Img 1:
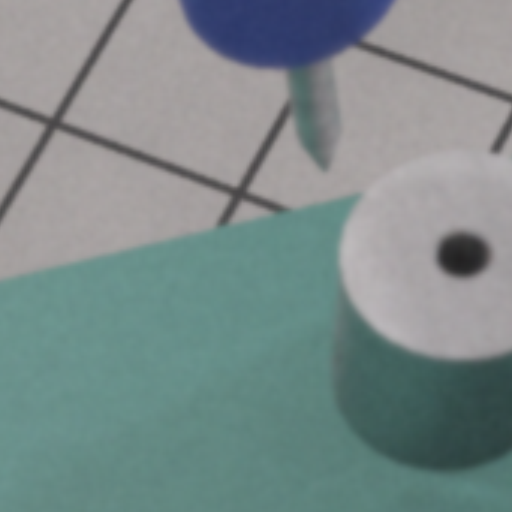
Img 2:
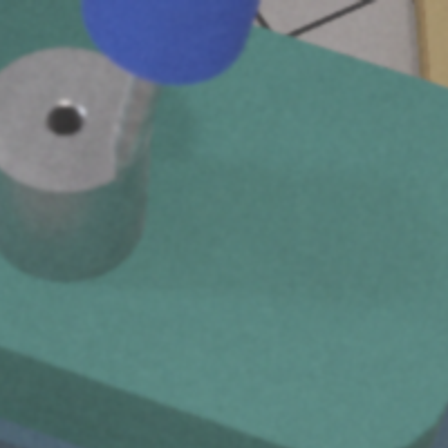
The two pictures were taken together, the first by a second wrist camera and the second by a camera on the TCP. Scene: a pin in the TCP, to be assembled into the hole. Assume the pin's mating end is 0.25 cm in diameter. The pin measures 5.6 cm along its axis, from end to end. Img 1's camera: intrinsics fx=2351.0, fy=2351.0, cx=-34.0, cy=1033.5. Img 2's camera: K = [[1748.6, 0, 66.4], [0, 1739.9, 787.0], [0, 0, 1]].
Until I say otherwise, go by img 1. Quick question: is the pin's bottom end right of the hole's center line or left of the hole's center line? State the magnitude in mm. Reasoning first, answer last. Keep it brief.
Bottom at (325, 170), hole at (463, 253)
Gap along the axis ≈ 2.5 mm
Pushed straight in, it lands at (323, 198)
Its miss has a component of 145.0 px left
Scale that way ≈ 18.13 px/mm
Offset = 145.0 / 18.13 = 8.0 mm
Answer: left, 8.0 mm

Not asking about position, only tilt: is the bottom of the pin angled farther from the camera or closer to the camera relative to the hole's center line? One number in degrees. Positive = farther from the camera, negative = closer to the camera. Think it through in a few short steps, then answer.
Bottom at (325, 170)
10 mm back along its center line: (307, 59)
If it were straight, that would be at (334, 44)
The difference has a component of 15.5 px closer to the camera
At about 16.41 px/mm, that's 15.5 / 16.41 = 0.9 mm
Its rear end leans asin(0.9 / 10) = 5° that way, so its bottom points farther from the camera
Answer: 5

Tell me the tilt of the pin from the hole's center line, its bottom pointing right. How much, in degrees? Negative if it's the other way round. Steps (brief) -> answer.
Bottom at (325, 170)
10 mm back along its center line: (307, 59)
If it were straight, that would be at (334, 44)
The difference has a component of 25.1 px left
At about 19.68 px/mm, that's 25.1 / 19.68 = 1.3 mm
Its rear end leans asin(1.3 / 10) = 7° that way, so its bottom points right
Answer: 7

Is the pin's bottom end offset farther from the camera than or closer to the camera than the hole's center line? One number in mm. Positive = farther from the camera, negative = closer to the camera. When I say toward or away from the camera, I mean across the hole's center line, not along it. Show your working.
Img 1: bottom at (325, 170), hole at (463, 253)
Img 2: bottom at (117, 179), hole at (65, 118)
Let g be the gap along the axis, d the offset away from img 1's camera, and s the offset to the right in img 1
s ≈ -8.0 mm
In img 1 it looks 3.5 mm out along the axis: 0.58 g + 0.81 d + 0.04 s = 3.5
In img 2 it looks -4.3 mm out along the axis: 0.63 g - 0.57 d + 0.53 s = -4.3
Solving: g = 2.5 mm, d = 2.9 mm
Answer: 2.9
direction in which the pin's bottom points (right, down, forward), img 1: [0.24, 0.22, 0.95]
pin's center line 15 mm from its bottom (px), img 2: (158, 39)
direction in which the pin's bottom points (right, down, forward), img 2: [-0.15, 0.29, 0.94]
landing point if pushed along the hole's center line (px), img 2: (116, 201)
